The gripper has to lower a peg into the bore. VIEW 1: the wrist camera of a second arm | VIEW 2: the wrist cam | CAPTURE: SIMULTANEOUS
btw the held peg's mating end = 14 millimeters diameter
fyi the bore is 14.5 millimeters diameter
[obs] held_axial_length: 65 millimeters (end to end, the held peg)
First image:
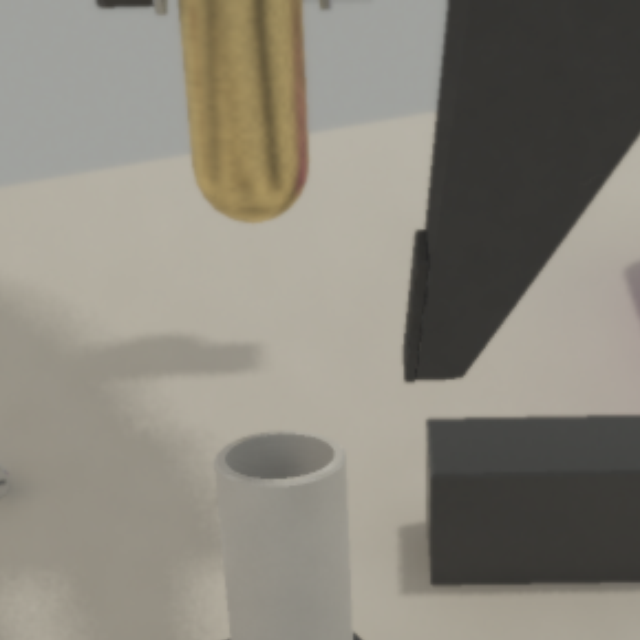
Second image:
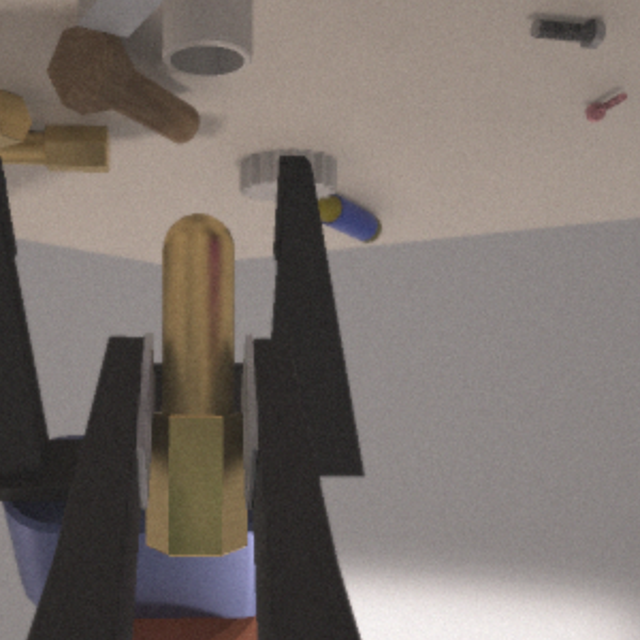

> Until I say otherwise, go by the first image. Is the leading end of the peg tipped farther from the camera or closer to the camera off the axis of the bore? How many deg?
0°
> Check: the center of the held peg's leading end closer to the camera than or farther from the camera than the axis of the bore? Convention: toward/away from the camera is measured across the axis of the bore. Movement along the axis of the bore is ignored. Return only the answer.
Farther
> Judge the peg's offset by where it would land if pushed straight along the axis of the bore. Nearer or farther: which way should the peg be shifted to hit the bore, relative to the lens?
Nearer
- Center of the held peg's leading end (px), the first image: (254, 220)
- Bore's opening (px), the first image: (280, 455)
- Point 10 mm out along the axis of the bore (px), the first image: (275, 384)
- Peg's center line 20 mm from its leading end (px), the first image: (243, 44)
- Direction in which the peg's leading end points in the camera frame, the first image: [0.02, 0.88, 0.47]
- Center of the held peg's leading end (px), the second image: (198, 214)
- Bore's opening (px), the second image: (207, 61)
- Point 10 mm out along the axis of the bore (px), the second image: (206, 113)
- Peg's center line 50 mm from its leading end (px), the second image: (197, 473)
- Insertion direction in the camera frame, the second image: [0.01, -1.00, -0.03]
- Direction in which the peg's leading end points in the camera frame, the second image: [0.01, -1.00, -0.04]
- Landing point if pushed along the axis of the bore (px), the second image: (200, 55)
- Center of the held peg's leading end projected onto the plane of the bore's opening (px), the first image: (270, 447)
